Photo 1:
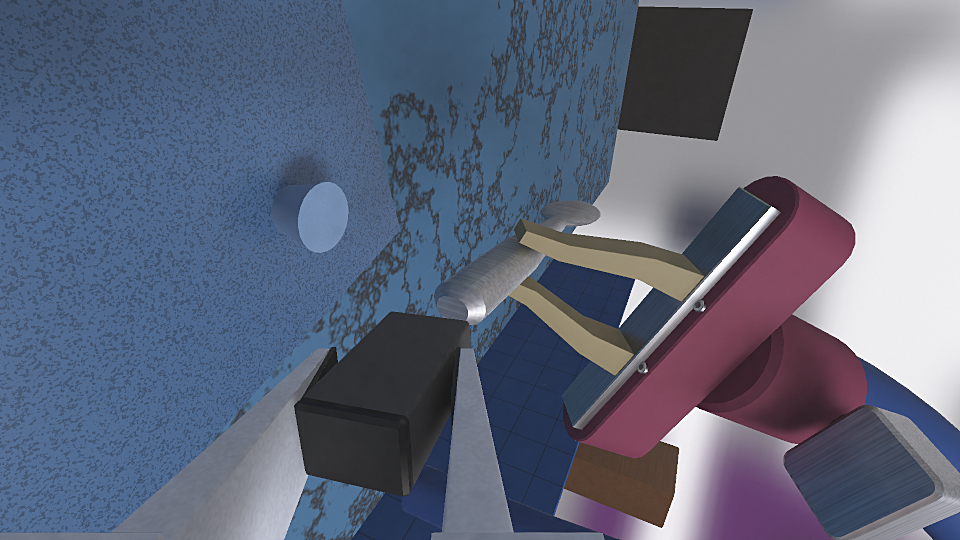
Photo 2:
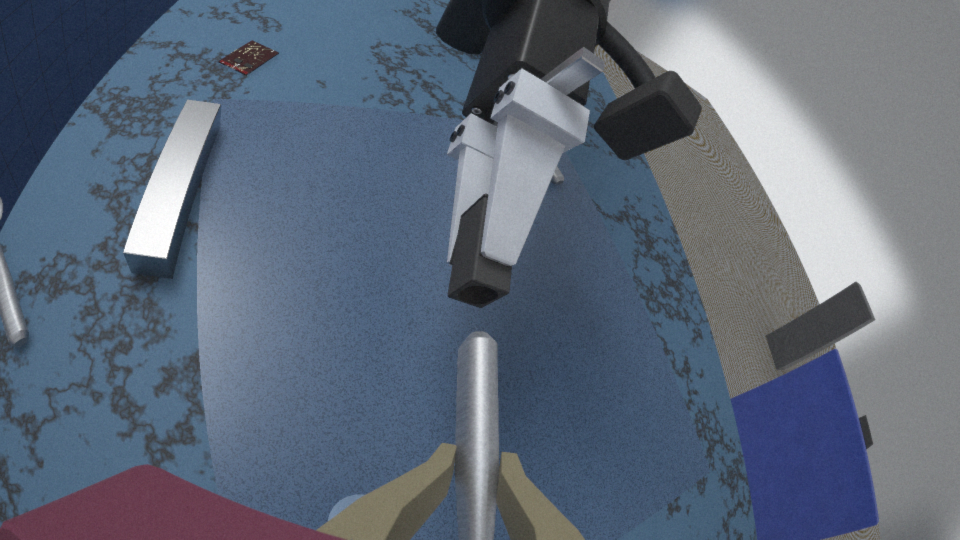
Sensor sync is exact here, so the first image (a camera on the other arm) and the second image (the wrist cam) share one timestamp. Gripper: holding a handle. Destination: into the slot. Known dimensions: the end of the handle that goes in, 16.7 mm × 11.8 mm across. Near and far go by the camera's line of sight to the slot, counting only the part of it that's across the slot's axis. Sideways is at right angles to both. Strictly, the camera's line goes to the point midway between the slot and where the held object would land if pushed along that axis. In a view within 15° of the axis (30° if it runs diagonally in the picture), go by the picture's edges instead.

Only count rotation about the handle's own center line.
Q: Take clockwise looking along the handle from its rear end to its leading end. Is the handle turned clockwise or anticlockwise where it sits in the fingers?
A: clockwise

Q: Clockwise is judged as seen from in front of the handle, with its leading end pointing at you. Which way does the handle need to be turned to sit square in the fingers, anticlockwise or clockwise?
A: clockwise

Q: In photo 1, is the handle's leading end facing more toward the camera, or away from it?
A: toward

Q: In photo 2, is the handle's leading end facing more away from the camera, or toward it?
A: away

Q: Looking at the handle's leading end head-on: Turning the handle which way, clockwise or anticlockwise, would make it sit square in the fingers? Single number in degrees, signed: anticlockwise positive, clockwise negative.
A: -24

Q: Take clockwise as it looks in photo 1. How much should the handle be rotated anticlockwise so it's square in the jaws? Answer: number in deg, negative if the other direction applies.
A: -24
